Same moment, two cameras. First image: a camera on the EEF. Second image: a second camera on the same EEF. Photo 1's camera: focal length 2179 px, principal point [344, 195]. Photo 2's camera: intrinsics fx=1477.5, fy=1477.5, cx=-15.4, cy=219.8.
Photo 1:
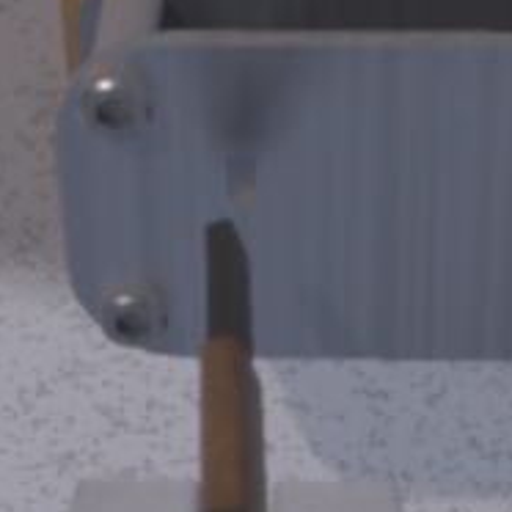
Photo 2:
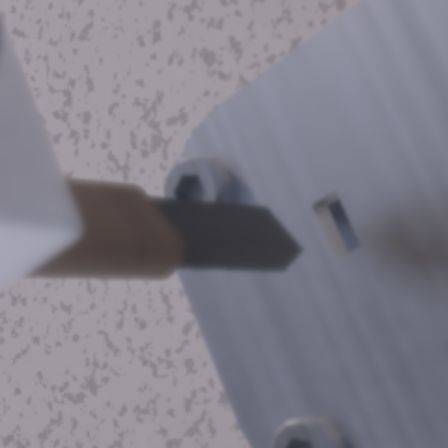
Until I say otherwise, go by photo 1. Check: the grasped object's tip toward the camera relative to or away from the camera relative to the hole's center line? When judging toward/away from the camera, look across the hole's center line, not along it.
away
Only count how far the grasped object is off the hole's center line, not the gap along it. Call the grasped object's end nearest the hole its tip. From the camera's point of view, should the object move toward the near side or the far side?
Toward the near side.
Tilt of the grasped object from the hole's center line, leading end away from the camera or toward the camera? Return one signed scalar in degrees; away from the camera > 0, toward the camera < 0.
+0.7
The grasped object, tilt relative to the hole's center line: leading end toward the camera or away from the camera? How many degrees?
away, 0.7°
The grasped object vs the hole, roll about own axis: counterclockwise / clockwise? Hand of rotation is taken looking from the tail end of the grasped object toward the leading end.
counterclockwise
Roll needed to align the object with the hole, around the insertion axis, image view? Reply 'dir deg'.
cw 17.6
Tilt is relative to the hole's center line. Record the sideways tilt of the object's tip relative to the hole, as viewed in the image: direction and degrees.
Left, 4.1°
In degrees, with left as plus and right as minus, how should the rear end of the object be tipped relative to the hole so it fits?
+4.1°
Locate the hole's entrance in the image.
[241, 180]
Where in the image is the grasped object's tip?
[227, 239]
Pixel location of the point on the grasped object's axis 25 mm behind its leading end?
[233, 459]
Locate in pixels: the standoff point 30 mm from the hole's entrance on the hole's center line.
[220, 436]
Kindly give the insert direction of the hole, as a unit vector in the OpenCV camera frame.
[0.01, -0.62, 0.78]
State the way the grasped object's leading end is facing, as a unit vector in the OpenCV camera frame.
[-0.06, -0.62, 0.79]
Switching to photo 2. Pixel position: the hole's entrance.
[336, 225]
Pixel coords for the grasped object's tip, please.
[276, 238]
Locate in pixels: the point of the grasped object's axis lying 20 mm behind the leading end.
[102, 229]
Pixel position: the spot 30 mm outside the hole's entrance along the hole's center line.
[56, 225]
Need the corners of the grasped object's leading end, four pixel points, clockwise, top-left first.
[267, 206], [305, 250], [285, 271], [249, 227]
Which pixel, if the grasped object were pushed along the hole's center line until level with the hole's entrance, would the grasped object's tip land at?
[331, 238]
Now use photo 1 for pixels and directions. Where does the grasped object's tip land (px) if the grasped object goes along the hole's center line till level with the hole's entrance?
[232, 187]
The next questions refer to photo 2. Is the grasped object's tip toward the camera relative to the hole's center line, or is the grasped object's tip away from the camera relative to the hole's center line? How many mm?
away, 0.4 mm
